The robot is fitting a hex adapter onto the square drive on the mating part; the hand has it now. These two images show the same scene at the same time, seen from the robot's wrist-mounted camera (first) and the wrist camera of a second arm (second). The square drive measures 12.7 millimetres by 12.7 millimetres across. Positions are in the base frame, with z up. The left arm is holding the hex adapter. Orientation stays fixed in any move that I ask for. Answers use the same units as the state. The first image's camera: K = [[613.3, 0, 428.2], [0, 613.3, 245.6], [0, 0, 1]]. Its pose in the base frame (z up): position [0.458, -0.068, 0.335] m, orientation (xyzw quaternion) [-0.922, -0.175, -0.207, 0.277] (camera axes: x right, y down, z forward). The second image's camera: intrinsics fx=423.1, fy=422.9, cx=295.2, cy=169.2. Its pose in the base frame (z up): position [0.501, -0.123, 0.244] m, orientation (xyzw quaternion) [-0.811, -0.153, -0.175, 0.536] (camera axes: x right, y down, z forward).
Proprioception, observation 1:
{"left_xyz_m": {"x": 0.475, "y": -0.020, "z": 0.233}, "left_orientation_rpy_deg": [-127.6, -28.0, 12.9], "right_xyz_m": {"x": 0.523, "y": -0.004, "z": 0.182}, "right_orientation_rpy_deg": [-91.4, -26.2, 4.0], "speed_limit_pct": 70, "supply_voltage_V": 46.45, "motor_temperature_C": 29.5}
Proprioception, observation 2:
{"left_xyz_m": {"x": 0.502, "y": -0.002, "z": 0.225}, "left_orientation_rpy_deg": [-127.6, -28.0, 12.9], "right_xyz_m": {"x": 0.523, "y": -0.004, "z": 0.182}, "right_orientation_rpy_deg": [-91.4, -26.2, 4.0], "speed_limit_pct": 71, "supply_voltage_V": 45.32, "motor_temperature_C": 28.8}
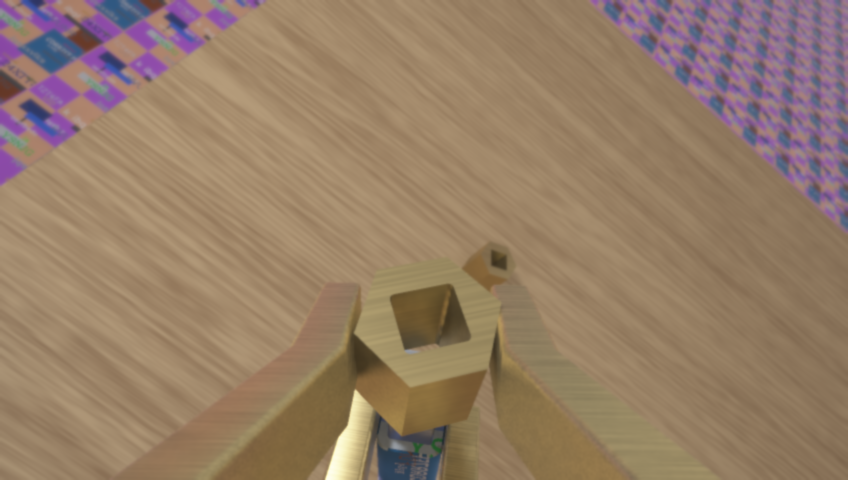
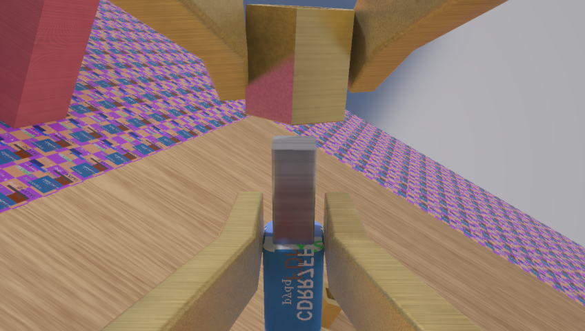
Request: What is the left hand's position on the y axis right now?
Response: -0.002 m
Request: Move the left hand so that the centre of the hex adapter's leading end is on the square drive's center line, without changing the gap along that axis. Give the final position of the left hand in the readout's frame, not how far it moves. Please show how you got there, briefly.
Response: Now at {"x": 0.502, "y": -0.002, "z": 0.225}
Move by {"x": -0.001, "y": 0.004, "z": 0.000}
x: 0.502 - 0.001 = 0.501
y: -0.002 + 0.004 = 0.002
z: 0.225 + 0.000 = 0.225
=> {"x": 0.501, "y": 0.002, "z": 0.225}
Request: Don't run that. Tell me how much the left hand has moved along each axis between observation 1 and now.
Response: {"x": 0.027, "y": 0.018, "z": -0.008}
